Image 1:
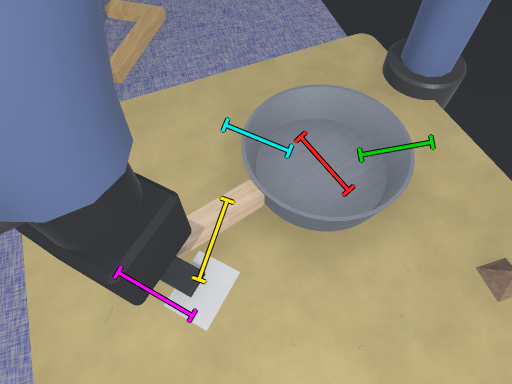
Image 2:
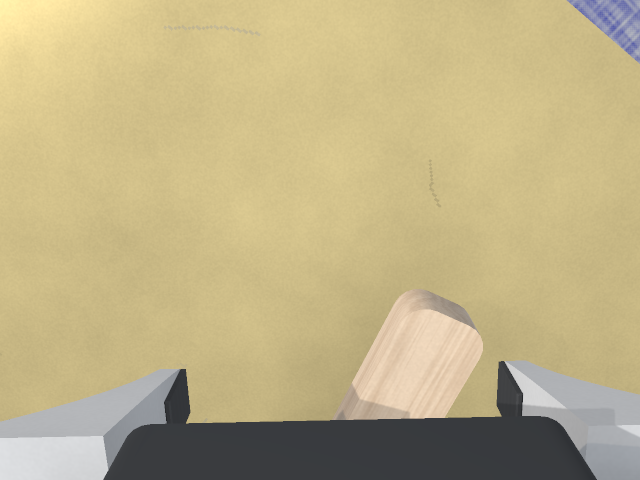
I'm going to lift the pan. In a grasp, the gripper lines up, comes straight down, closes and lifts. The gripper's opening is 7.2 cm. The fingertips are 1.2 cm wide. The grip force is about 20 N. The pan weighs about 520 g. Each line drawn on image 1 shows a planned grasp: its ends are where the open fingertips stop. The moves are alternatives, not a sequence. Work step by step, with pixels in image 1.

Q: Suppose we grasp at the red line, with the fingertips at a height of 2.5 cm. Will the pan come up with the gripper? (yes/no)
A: Open fingertips: (300, 137) and (348, 190)
Way in: clear.
Between the pads: nothing. They close 2.1 cm short of it.
Answer: no

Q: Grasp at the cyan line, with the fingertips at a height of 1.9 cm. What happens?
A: Open fingertips: (225, 125) and (289, 151)
Way in: clear.
The fingers overlap it by 2.1 cm from their tips.
Width at the pads: 0.9 cm
Once gripped, the pads press on it about 10° from head-on.
Weight: about 520 g
Center of mass: (314, 166), 6.8 cm horizontally from the middle of where it's gripped
That's more twist than the pads can resist.
Answer: It swings in the fingers, since they grip too far from its center of mass.
